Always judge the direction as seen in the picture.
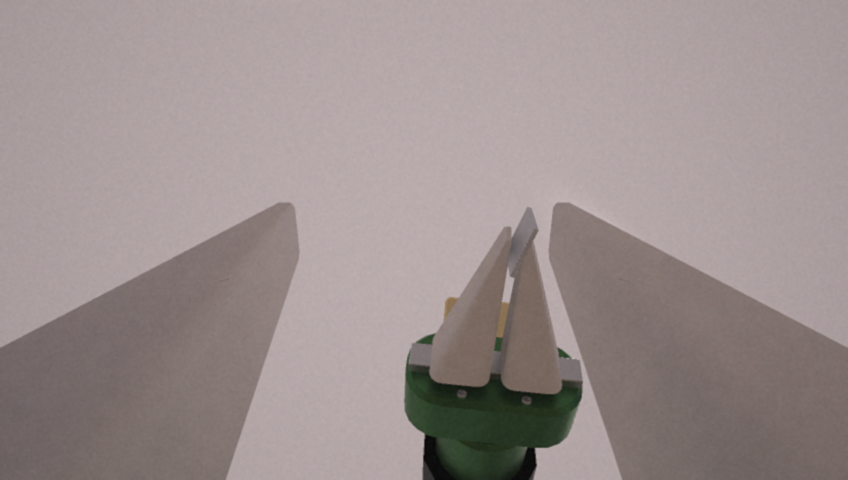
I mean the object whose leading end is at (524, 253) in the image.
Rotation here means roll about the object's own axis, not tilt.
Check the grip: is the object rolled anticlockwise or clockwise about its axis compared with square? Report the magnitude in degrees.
Clockwise, 18°
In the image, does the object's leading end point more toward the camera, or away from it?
Toward
